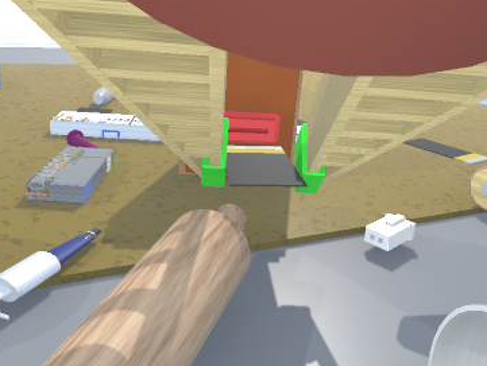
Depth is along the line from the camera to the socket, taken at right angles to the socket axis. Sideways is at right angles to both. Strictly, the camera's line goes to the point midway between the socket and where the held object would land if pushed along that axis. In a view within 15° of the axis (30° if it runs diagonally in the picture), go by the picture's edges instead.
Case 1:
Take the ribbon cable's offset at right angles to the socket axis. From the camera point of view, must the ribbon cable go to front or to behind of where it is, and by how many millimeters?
To behind, 1.7 mm
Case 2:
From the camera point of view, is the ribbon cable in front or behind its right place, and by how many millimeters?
In front, 1.7 mm
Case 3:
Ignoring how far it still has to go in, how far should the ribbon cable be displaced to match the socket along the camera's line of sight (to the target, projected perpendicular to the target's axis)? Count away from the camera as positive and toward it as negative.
+1.7 mm
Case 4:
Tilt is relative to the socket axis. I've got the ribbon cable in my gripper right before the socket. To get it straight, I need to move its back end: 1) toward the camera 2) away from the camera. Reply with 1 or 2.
2
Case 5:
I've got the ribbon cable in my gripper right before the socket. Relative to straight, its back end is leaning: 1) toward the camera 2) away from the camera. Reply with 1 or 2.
1
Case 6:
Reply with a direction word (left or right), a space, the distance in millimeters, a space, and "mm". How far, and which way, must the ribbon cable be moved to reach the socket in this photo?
left 0.9 mm
